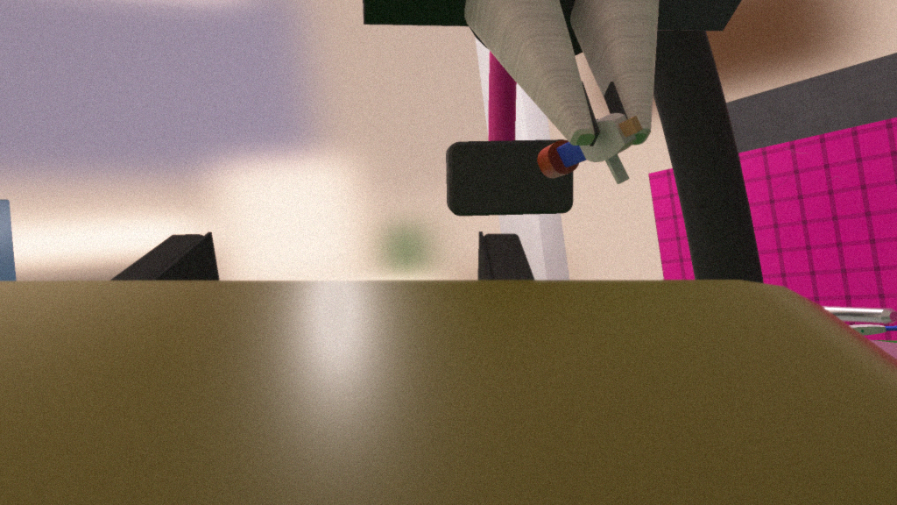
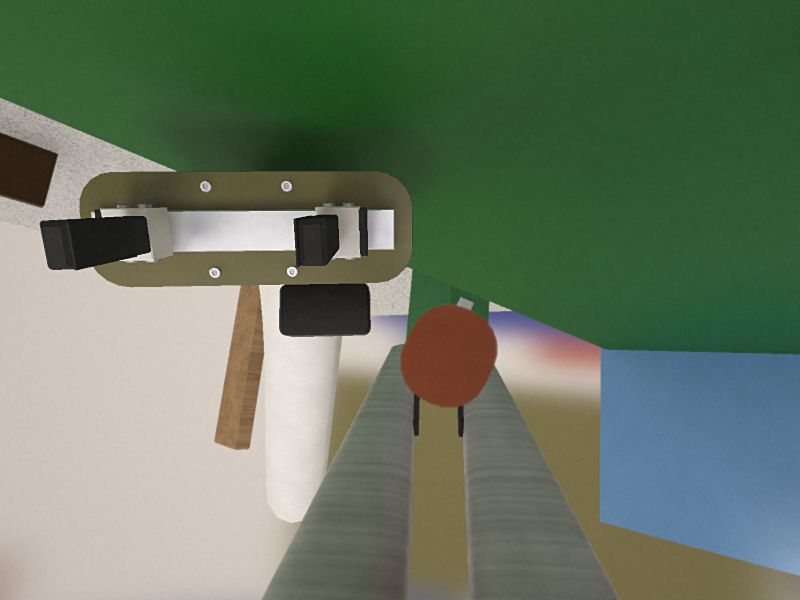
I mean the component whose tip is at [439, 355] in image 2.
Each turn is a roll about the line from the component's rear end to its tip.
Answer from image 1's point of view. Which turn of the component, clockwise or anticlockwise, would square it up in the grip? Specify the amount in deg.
26° clockwise
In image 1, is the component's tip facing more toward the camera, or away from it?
Toward
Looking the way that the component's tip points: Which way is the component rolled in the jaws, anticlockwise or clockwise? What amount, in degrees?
26° clockwise
